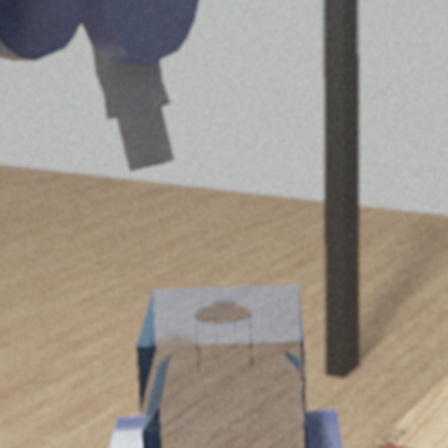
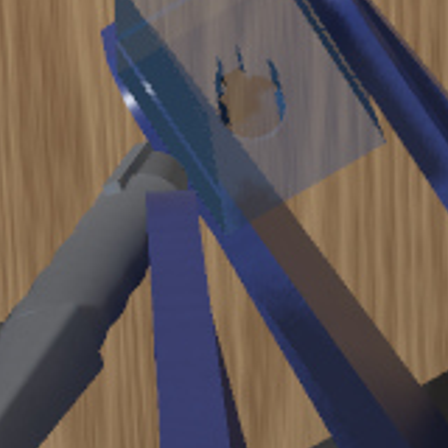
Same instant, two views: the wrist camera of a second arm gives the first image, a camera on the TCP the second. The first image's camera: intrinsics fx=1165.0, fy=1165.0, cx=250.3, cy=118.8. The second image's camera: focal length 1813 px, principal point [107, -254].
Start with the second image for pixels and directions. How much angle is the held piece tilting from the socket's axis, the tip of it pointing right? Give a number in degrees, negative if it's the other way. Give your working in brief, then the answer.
Tip at [157, 180]
30 mm back along its center line: [37, 355]
If it were straight, that would be at [174, 396]
The difference has a component of 130.2 px left
At about 16.05 px/mm, that's 130.2 / 16.05 = 8.1 mm
Its tail end leans asin(8.1 / 30) = 16° that way, so its tip points right
Final answer: 16
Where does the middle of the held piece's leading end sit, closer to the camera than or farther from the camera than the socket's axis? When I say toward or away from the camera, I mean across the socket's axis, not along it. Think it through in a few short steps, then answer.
The second image: tip at [157, 180], socket at [252, 108]
The first image: tip at [152, 165], socket at [223, 313]
Let g be the gap along the axis, d the offset away from the second image's camera, and s the offset to the right in the second image
s ≈ -8.5 mm
In the second image it looks 4.0 mm out along the axis: 0.41 g + 0.91 d + 0.06 s = 4.0
In the first image it looks 15.9 mm out along the axis: 0.95 g - 0.29 d - 0.15 s = 15.9
Solving: g = 14.9 mm, d = -1.7 mm
Final answer: closer
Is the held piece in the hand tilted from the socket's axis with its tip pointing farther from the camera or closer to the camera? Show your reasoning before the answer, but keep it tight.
Tip at [157, 180]
30 mm back along its center line: [37, 355]
If it were straight, that would be at [174, 396]
The difference has a component of 47.0 px closer to the camera
At about 14.56 px/mm, that's 47.0 / 14.56 = 3.2 mm
Its tail end leans asin(3.2 / 30) = 6° that way, so its tip points farther from the camera
Final answer: farther
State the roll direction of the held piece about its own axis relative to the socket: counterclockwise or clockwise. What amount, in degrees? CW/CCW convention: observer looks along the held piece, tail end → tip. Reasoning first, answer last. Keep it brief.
Across its tip, its midline runs from [143, 146] to [171, 214]
Matched to the socket, that would run from [138, 148] to [176, 213]
So it's rolled about 9° clockwise
Final answer: clockwise, 9°
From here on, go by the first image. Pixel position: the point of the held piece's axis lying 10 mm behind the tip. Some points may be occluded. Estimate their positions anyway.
[130, 75]
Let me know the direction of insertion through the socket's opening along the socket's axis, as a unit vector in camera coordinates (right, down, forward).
[0.04, 0.99, 0.16]
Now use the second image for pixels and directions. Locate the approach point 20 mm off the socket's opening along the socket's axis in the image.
[274, 215]
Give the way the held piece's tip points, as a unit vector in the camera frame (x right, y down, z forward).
[0.28, -0.14, 0.95]
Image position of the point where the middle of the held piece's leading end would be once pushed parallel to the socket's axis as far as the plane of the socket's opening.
[151, 103]
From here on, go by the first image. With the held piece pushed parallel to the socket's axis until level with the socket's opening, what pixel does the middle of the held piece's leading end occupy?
[159, 300]
